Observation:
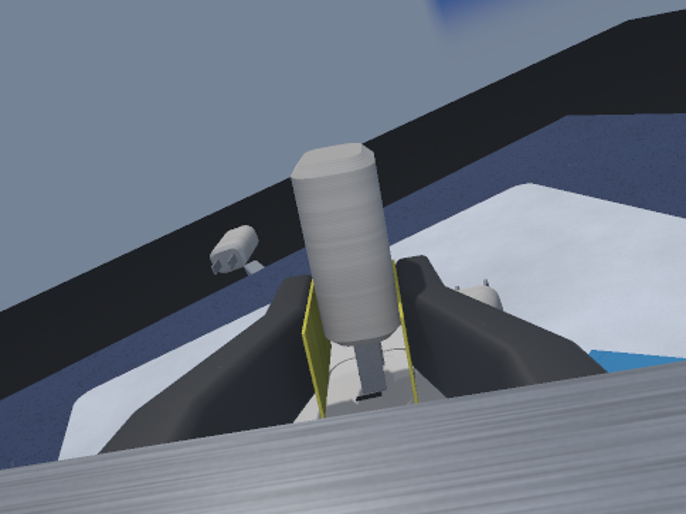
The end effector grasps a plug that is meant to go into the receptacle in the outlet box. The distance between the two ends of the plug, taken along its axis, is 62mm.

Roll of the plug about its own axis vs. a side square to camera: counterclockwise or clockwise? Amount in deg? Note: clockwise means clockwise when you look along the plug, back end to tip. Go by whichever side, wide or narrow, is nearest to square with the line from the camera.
4 deg clockwise

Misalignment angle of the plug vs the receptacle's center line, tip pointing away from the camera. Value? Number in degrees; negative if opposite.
-1

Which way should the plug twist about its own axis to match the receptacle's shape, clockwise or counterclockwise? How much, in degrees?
4 deg clockwise

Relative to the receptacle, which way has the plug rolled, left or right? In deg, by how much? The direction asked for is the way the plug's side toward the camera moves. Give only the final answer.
4 deg right

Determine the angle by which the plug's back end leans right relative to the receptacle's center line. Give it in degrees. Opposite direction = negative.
6

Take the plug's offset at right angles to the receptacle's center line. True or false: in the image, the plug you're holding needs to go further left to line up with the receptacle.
True

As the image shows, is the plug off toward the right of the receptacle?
Yes
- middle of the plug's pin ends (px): x=374, y=378
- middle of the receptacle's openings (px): x=369, y=383
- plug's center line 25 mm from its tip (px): x=358, y=293
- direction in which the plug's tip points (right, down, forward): [0.17, 0.93, 0.33]
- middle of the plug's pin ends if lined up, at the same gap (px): x=367, y=376
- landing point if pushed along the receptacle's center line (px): x=376, y=384
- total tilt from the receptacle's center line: 6 deg
